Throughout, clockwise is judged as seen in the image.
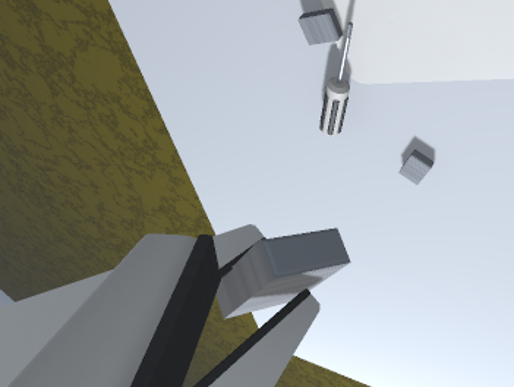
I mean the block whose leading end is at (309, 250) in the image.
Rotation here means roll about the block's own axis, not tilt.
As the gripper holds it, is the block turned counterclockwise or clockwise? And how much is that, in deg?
clockwise, 23°
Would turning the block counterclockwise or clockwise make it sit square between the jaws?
counterclockwise
